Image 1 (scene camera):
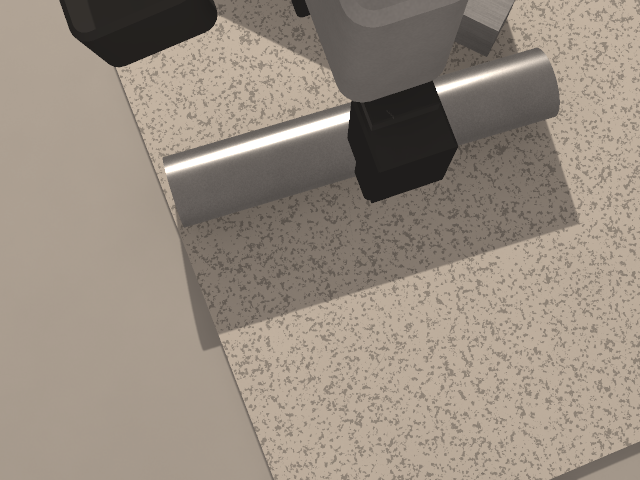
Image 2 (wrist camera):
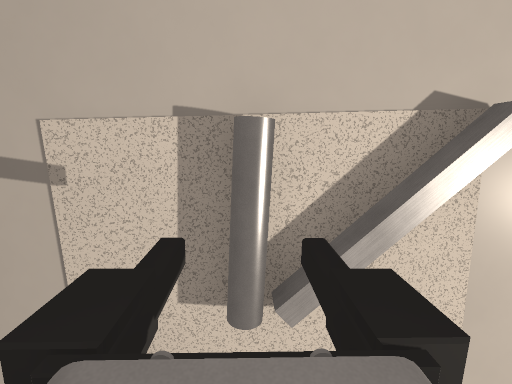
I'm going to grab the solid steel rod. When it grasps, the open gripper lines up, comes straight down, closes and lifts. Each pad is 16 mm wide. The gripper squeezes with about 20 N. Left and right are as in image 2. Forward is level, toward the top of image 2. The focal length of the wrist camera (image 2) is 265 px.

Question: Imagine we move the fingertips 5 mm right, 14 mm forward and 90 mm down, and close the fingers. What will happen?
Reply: It swings in the fingers, since they grip too far from its center of mass.

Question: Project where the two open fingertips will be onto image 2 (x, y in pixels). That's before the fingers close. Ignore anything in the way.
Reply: [213, 194] and [286, 194]

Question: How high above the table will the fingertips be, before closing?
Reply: 16 mm
